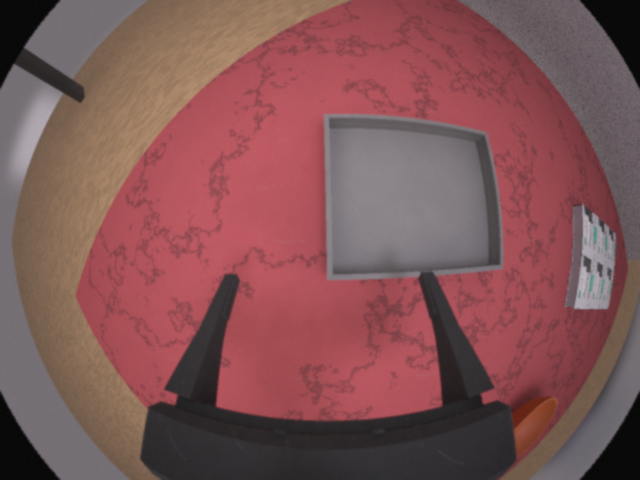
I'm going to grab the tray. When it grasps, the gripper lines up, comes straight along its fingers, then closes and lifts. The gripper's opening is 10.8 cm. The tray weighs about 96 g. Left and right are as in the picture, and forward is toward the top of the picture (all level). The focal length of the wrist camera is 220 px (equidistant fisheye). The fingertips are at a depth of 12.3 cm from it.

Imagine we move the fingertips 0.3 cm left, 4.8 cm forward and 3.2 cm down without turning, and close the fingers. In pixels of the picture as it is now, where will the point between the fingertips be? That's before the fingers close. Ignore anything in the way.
(324, 204)

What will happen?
It slips out as the fingers close.

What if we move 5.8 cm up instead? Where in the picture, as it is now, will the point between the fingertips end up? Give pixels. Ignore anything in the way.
(329, 304)

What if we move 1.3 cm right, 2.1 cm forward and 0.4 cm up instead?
(353, 240)

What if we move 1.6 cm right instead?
(356, 277)

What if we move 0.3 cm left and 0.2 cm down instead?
(324, 277)
